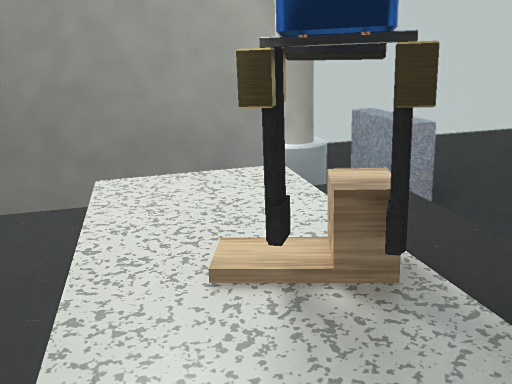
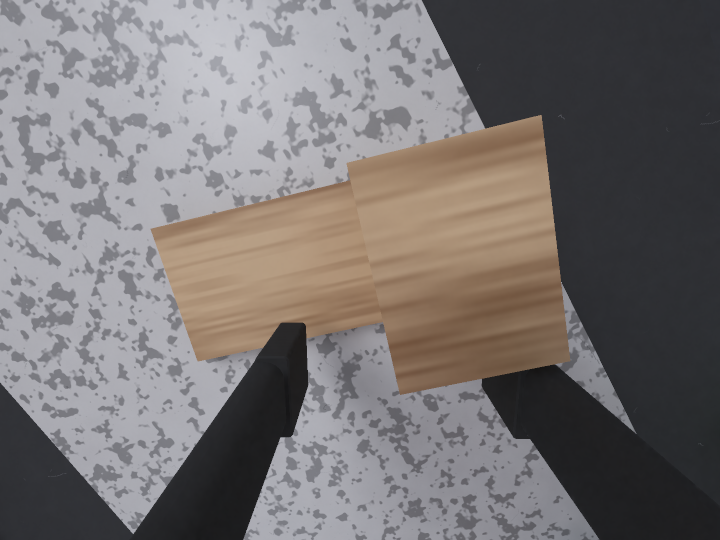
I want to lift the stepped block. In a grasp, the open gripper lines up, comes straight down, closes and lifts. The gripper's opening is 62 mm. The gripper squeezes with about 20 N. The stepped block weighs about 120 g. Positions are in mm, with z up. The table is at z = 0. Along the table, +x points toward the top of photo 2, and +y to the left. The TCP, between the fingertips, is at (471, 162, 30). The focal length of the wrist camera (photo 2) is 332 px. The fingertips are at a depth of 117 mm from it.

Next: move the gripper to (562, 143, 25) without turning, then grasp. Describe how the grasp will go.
The fingers miss it, and close on air.

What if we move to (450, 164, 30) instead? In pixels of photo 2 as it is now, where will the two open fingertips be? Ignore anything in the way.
(304, 409) and (474, 409)

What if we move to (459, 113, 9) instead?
(433, 359) and (582, 360)

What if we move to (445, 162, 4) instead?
(319, 381) and (458, 381)

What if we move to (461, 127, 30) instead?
(405, 382) and (579, 383)

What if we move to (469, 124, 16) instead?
(408, 344) and (567, 345)

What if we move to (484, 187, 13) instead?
(251, 304) and (406, 304)
